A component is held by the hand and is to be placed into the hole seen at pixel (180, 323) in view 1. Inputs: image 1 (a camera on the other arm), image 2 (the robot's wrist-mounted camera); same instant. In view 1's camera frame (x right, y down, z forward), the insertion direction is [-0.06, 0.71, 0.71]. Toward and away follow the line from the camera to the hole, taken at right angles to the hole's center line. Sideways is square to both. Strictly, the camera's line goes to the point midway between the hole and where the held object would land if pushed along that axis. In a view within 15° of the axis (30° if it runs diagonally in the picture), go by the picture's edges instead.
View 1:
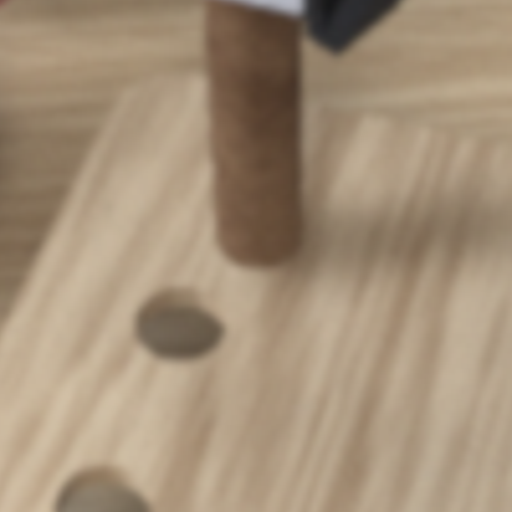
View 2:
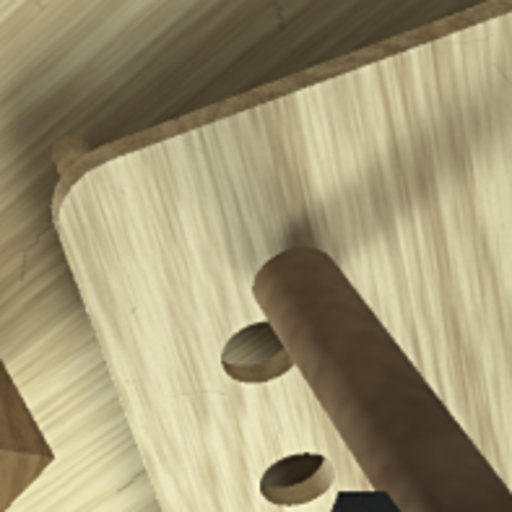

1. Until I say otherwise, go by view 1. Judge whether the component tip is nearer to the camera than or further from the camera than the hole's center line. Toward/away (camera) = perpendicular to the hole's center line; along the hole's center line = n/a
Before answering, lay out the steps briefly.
View 1: tip at [259, 239], hole at [180, 323]
View 2: tip at [291, 277], hole at [261, 352]
Let g be the gap along the axis, d the offset away from view 1's camera, and s the offset to the right in view 1
s ≈ 9.9 mm
In view 1 it looks 9.2 mm out along the axis: 0.59 g + 0.81 d - 0.02 s = 9.2
In view 2 it looks -6.8 mm out along the axis: 0.7 g - 0.7 d - 0.14 s = -6.8
Solving: g = 2.2 mm, d = 10.0 mm
Answer: further

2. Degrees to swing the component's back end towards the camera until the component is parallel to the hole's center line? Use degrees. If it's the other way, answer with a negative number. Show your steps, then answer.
Tip at [259, 239]
30 mm back along its center line: [254, 69]
If it were straight, that would be at [252, 70]
The difference has a component of 1.0 px further from the camera
At about 6.74 px/mm, that's 1.0 / 6.74 = 0.1 mm
Its back end leans asin(0.1 / 30) = 0° that way
Answer: 0

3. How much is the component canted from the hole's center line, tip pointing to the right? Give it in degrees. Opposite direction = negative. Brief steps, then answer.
Tip at [259, 239]
30 mm back along its center line: [254, 69]
If it were straight, that would be at [252, 70]
The difference has a component of 2.3 px to the right
At about 9.1 px/mm, that's 2.3 / 9.1 = 0.3 mm
Its back end leans asin(0.3 / 30) = 1° that way, so its tip points to the left
Answer: -1

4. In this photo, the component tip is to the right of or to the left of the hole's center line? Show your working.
Tip at [259, 239], hole at [180, 323]
Gap along the axis ≈ 2.3 mm
Pushed straight in, it lands at [259, 251]
Its miss has a component of 83.7 px to the right
Scale that way ≈ 8.41 px/mm
Offset = 83.7 / 8.41 = 10.0 mm
Answer: right
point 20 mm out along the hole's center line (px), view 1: [170, 217]
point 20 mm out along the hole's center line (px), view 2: [321, 456]
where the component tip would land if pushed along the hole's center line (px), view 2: [284, 267]

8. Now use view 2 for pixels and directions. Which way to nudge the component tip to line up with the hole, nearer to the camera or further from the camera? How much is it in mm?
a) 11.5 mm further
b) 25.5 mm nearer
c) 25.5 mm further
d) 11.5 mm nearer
a
